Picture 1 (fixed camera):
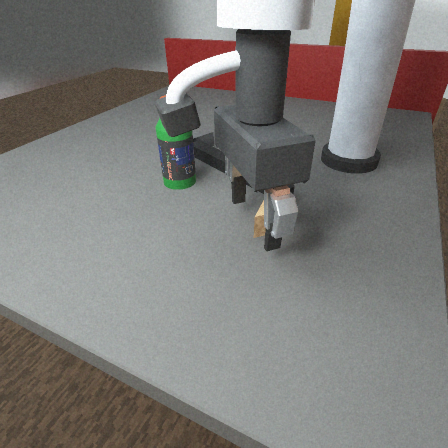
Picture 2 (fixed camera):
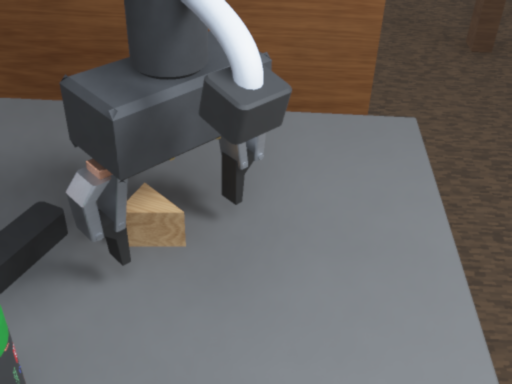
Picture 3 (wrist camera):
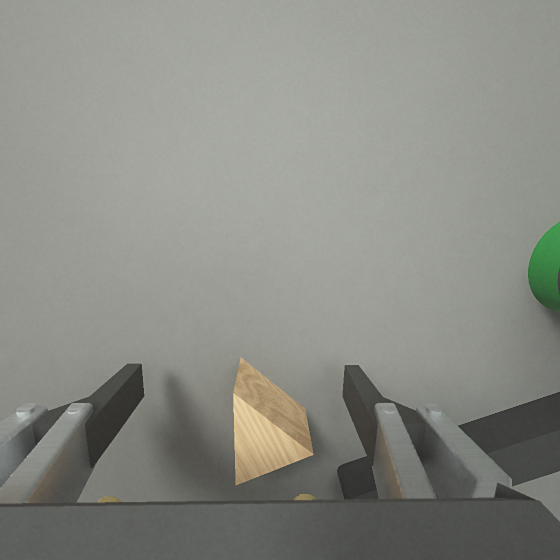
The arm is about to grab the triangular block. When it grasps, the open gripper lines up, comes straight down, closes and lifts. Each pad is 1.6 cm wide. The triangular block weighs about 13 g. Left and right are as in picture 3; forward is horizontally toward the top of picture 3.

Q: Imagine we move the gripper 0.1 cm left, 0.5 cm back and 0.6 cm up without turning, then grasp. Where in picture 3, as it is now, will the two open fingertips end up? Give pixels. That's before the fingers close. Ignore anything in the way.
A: (134, 398) and (342, 398)

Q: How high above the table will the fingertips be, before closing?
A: 2.5 cm

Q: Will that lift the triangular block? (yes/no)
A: yes

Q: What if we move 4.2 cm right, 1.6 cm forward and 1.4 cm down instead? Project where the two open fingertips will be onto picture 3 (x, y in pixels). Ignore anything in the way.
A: (243, 331) and (424, 332)
